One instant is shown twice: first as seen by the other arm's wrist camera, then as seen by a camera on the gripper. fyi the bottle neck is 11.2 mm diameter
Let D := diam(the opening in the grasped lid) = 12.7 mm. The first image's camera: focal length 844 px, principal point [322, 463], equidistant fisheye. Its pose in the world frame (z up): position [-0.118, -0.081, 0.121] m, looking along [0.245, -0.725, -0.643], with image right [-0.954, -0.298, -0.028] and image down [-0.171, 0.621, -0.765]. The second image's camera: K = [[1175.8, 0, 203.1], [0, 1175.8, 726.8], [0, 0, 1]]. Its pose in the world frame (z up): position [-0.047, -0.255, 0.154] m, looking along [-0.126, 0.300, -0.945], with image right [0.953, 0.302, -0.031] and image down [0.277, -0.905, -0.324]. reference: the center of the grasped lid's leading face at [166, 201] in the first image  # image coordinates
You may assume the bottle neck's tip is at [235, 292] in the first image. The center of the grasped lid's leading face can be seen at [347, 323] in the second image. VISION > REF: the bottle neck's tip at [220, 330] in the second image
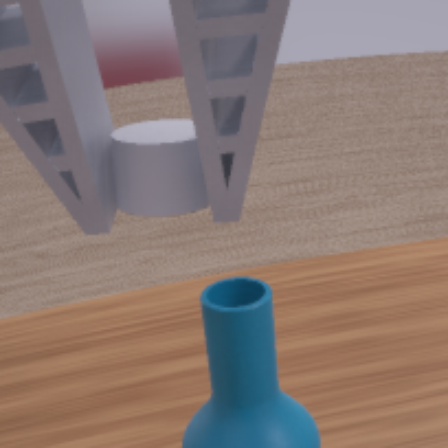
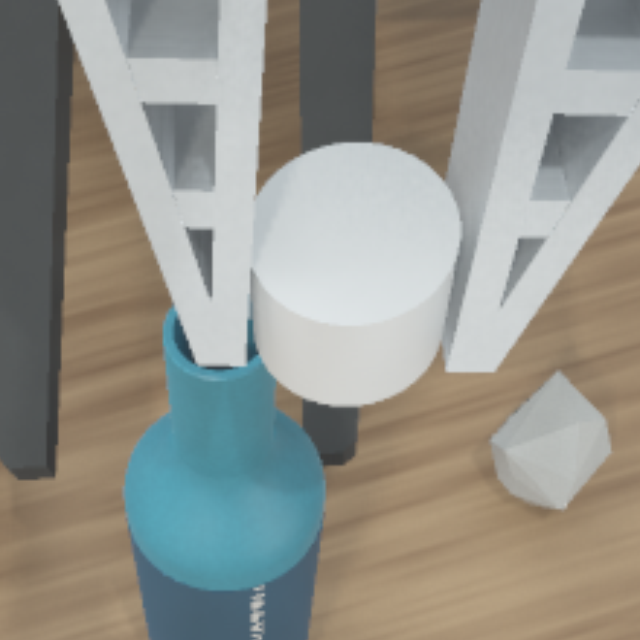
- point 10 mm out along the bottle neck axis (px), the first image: [230, 234]
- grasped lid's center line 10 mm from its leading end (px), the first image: [163, 140]
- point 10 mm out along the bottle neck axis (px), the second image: [218, 257]
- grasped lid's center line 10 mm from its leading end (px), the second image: [351, 245]
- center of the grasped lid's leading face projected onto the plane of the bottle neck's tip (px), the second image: [336, 408]
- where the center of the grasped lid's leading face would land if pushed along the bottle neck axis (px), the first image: [174, 269]

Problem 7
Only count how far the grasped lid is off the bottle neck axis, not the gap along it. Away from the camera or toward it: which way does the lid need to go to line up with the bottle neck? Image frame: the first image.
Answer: toward

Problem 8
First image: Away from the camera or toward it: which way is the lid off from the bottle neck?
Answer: away

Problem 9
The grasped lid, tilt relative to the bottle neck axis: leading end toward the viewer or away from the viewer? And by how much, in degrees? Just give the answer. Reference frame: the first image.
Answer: toward, 3°

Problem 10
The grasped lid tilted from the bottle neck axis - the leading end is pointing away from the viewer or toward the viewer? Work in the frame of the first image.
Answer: toward

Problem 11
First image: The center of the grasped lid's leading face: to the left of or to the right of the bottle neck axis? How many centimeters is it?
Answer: left, 0.92 cm

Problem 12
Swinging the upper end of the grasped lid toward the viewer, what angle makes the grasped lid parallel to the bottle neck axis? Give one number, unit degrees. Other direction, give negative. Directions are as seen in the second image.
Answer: -4

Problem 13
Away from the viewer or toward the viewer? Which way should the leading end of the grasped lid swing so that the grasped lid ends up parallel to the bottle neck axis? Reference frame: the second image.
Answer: toward
